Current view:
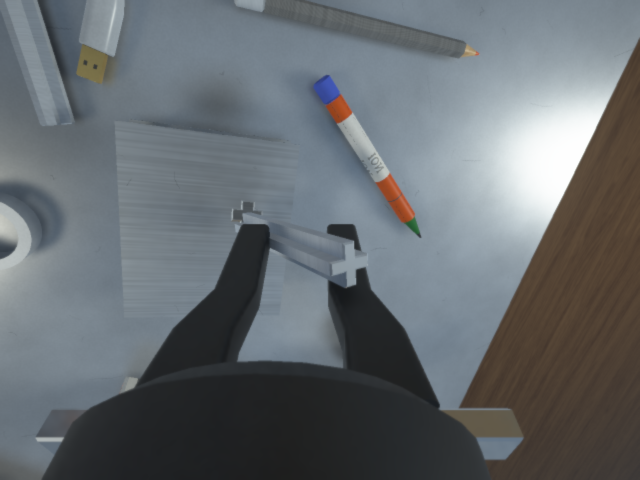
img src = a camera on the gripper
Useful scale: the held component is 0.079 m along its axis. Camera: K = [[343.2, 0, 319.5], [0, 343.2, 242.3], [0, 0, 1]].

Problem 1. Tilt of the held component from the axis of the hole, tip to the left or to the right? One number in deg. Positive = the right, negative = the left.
-17
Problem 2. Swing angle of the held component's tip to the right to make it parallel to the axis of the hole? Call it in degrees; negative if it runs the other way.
+17
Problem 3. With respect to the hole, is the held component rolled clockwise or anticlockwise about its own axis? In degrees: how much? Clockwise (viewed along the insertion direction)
anticlockwise, 10°
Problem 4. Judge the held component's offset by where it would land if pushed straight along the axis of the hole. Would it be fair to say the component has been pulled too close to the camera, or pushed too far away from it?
pushed
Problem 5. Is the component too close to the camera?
No.
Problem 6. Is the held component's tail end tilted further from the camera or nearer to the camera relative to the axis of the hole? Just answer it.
nearer
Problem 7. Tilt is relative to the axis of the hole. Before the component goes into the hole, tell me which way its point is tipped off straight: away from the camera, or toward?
Away
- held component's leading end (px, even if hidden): [247, 225]
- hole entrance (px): [247, 215]
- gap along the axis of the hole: 8.5 mm
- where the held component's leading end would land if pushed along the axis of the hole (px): [246, 219]
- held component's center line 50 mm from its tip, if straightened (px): [257, 274]
